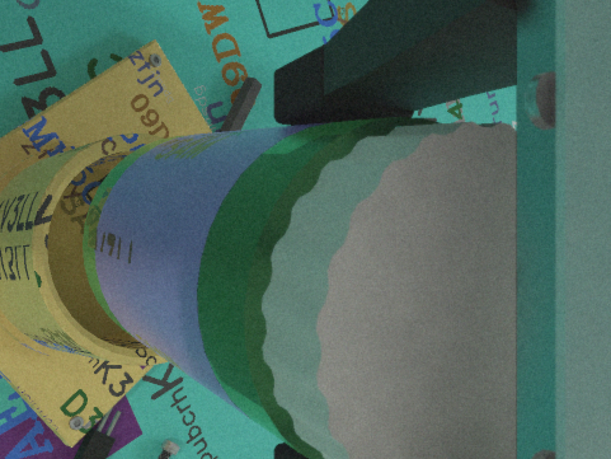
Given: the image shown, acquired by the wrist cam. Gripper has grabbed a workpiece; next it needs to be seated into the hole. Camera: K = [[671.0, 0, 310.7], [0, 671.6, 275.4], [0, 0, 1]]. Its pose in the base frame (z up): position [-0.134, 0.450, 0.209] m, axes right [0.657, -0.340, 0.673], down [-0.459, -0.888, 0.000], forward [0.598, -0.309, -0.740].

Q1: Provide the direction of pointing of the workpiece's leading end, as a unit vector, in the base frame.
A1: [0.21, 0.05, -0.98]
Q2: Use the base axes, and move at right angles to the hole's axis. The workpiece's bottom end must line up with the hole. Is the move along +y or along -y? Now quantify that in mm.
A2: -y, 1.4 mm
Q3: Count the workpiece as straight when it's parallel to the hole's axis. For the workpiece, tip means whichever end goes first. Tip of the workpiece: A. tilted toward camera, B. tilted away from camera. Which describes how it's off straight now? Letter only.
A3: B
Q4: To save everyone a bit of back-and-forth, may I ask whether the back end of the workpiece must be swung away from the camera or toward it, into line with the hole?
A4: Away
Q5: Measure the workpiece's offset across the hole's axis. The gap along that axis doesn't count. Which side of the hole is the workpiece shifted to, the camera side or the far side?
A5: The camera side, 1.3 mm.
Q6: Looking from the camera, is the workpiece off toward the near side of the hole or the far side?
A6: Near side
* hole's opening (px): (150, 249)
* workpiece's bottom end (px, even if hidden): (188, 243)
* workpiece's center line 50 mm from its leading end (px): (296, 272)
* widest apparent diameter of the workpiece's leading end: 194 px
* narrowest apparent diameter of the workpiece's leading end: 182 px
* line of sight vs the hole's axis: 29°
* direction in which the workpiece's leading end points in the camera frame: [-0.53, -0.14, 0.83]
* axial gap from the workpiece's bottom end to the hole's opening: 21.1 mm
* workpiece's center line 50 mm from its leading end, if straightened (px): (334, 234)
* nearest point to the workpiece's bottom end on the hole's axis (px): (193, 247)
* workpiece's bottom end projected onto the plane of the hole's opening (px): (145, 246)
